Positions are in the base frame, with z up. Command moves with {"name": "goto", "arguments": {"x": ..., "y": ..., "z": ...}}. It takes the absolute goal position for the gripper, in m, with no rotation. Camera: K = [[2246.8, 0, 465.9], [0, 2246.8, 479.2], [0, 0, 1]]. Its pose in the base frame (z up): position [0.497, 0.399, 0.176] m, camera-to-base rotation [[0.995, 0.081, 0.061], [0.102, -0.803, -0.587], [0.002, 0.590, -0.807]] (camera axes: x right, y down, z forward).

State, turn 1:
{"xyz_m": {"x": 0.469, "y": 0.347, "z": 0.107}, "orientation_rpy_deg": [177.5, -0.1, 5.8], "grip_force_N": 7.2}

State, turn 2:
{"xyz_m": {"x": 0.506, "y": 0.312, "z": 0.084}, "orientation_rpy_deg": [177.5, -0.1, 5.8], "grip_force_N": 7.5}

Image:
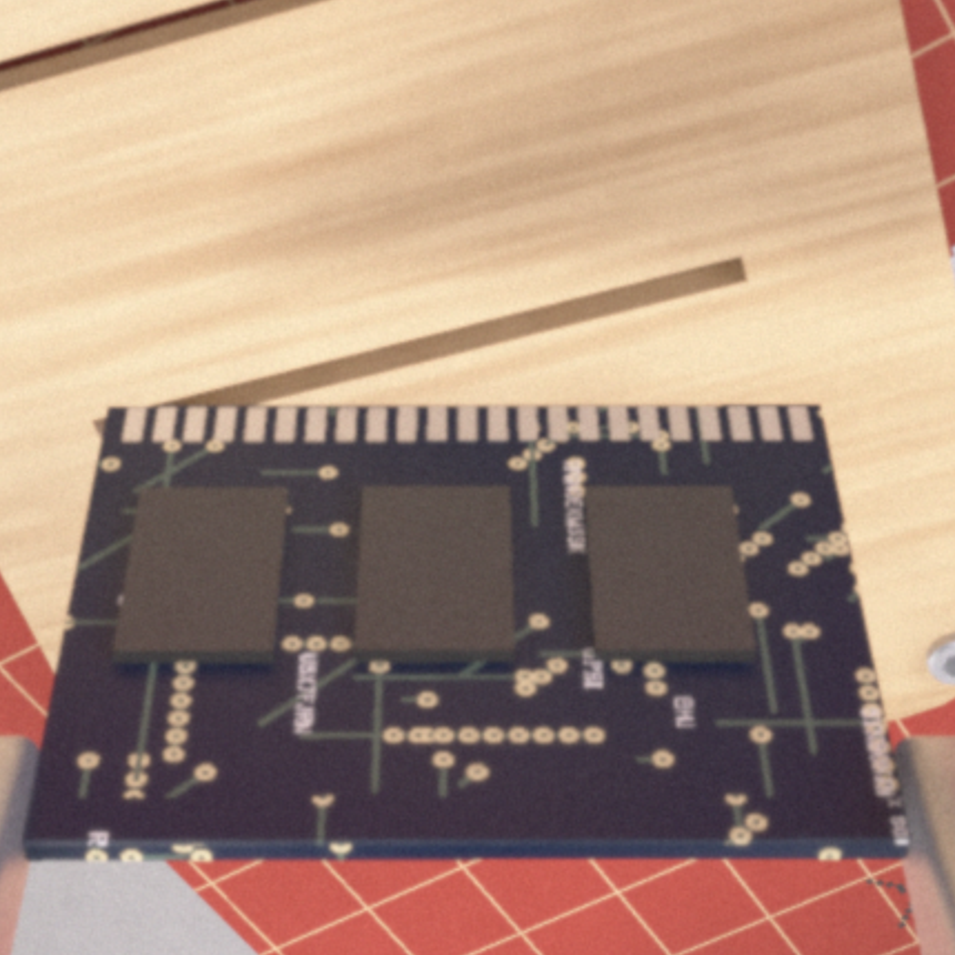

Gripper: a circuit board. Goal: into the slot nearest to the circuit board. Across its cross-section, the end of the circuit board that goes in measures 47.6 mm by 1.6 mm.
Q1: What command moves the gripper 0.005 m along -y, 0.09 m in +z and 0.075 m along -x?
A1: {"name": "goto", "arguments": {"x": 0.431, "y": 0.307, "z": 0.174}}
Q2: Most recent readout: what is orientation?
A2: [177.5, -0.1, 5.8]
